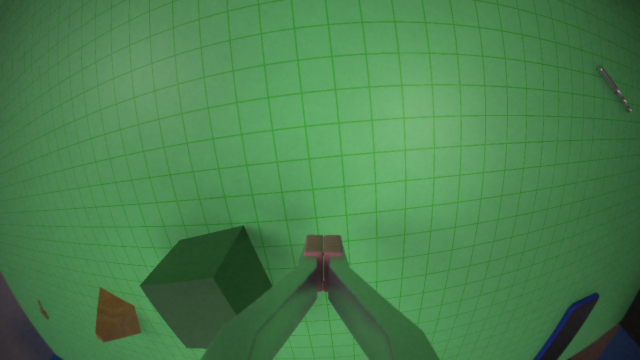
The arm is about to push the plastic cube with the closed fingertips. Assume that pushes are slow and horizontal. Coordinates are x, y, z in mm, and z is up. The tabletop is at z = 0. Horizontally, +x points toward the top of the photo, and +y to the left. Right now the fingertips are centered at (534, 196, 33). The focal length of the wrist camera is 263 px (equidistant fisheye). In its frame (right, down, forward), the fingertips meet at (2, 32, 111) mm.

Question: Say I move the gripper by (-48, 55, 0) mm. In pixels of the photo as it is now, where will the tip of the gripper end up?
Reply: (224, 317)

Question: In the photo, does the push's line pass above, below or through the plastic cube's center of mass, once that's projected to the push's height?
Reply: Below it

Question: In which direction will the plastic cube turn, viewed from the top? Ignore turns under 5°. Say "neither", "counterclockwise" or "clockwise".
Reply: clockwise
